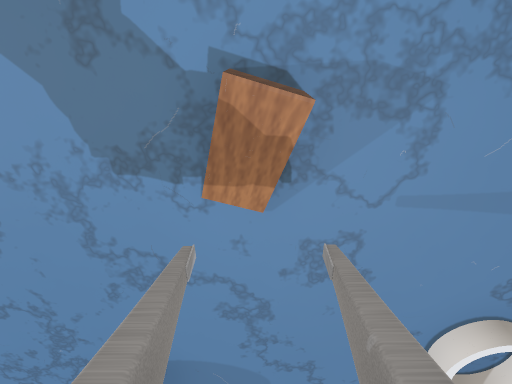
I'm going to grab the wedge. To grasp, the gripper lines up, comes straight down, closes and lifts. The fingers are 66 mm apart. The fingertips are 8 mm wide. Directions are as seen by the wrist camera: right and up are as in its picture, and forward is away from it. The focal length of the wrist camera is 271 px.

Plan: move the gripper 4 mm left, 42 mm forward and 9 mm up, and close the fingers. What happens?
The fingers miss it, and close on air.

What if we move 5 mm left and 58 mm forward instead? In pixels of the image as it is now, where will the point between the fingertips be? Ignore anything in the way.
(251, 233)

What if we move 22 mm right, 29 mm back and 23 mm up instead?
(312, 210)

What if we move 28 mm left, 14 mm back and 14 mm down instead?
(200, 286)

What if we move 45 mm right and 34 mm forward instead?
(329, 238)
